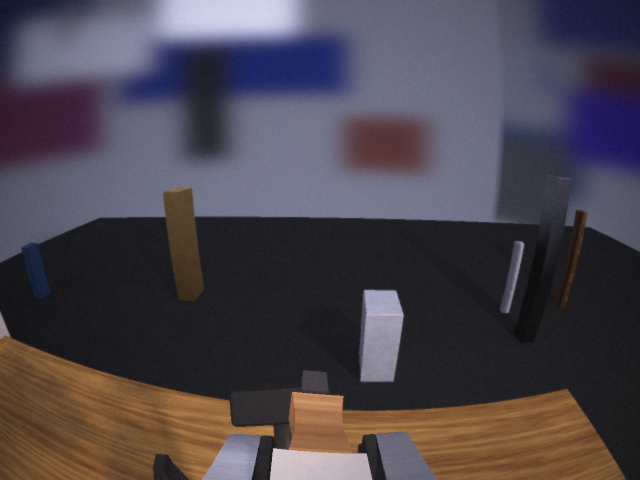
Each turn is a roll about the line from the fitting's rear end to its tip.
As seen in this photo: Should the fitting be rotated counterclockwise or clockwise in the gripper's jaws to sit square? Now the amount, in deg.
counterclockwise, 8°
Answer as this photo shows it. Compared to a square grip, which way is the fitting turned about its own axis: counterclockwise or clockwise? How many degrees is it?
clockwise, 8°
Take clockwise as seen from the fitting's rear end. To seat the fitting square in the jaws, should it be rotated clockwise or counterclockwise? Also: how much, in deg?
counterclockwise, 8°
